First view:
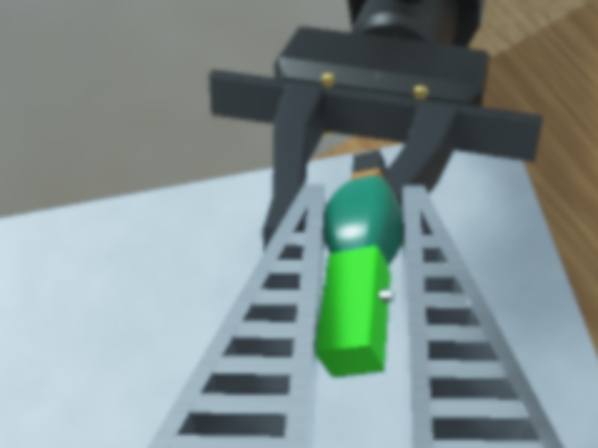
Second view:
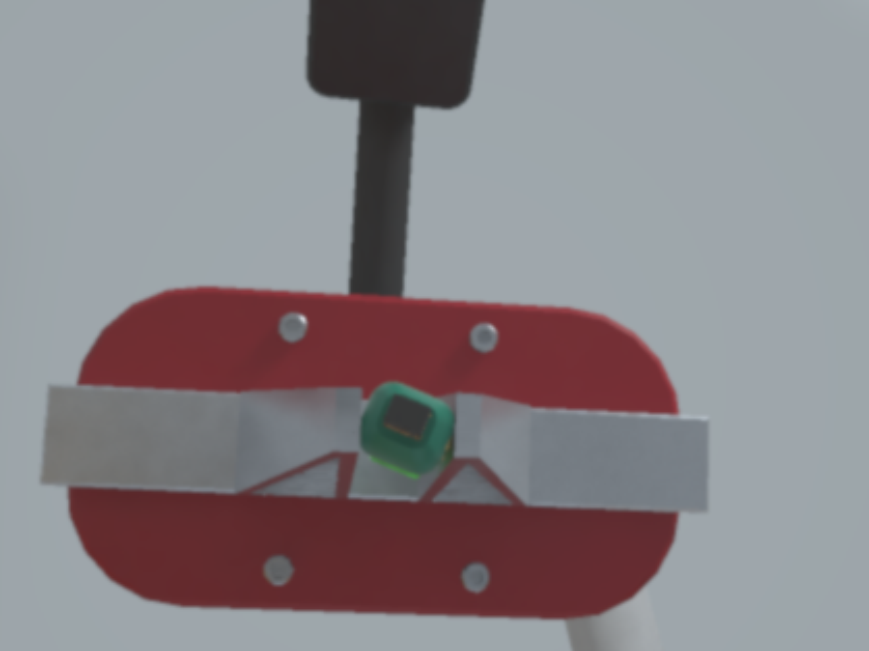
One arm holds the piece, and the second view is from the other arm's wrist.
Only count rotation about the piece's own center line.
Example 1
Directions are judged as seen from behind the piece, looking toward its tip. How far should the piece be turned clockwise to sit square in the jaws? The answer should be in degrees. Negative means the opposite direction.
21

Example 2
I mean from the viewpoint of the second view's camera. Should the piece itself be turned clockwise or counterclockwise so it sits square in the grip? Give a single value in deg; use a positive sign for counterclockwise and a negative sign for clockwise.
21
